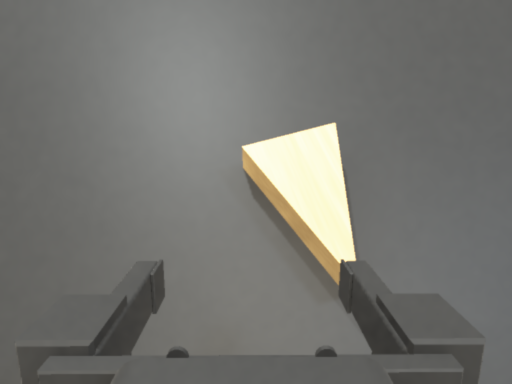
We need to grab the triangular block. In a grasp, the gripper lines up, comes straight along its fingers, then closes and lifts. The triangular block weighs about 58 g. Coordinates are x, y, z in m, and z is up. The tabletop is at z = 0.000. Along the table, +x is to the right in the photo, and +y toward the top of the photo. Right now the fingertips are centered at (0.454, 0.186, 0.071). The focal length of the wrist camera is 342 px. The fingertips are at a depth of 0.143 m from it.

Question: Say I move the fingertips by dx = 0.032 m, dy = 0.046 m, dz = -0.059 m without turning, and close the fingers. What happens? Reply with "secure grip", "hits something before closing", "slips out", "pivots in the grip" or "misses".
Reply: secure grip

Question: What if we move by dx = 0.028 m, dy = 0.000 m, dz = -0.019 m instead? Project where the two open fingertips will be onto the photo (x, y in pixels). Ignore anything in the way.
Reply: (234, 288) and (390, 287)

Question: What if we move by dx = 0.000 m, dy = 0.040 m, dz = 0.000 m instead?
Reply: (175, 193) and (329, 193)

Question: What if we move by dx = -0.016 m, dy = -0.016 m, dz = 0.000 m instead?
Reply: (118, 319) and (303, 318)

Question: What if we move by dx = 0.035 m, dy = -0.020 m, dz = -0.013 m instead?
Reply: (248, 333) and (419, 332)
